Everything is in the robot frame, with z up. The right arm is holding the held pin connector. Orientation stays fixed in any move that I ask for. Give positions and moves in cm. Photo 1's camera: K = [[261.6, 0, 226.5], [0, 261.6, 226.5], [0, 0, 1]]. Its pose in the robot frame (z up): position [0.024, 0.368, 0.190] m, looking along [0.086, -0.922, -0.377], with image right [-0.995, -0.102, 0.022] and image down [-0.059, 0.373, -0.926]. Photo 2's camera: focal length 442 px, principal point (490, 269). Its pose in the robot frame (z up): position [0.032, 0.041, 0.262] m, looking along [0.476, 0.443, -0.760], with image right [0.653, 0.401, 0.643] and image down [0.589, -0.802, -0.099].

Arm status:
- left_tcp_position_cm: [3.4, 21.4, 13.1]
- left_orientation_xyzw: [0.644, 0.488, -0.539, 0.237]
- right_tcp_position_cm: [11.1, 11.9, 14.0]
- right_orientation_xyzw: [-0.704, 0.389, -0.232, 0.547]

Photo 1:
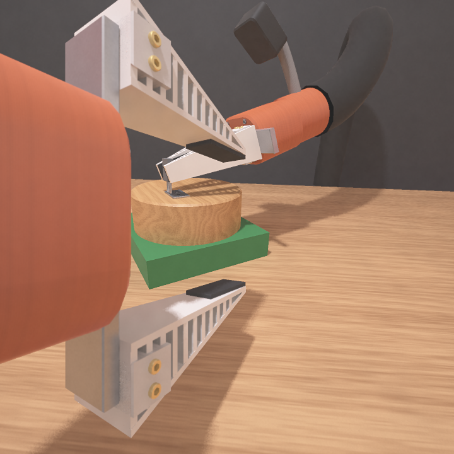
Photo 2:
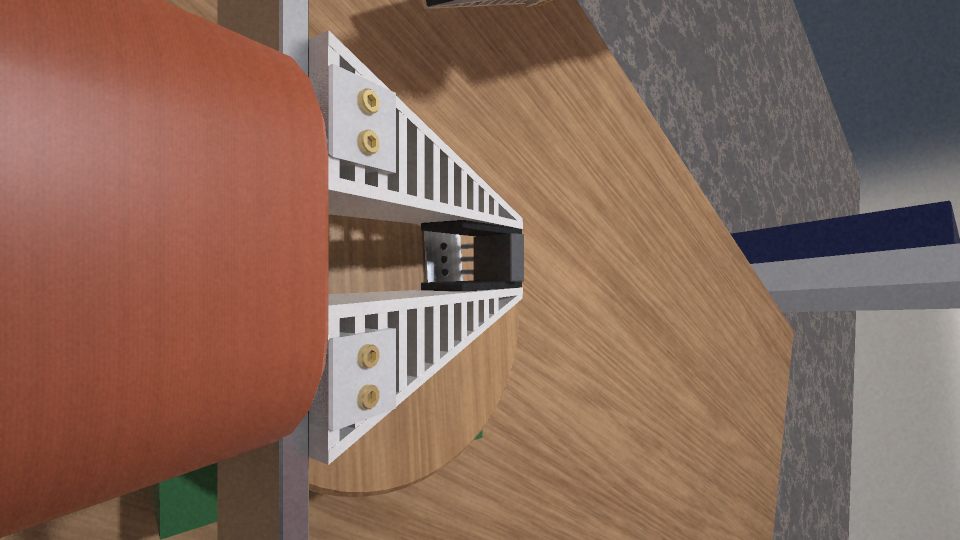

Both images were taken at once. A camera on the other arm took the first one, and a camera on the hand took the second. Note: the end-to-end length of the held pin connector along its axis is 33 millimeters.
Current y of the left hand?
21.4 cm

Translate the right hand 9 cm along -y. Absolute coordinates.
[11.1, 2.9, 14.0]
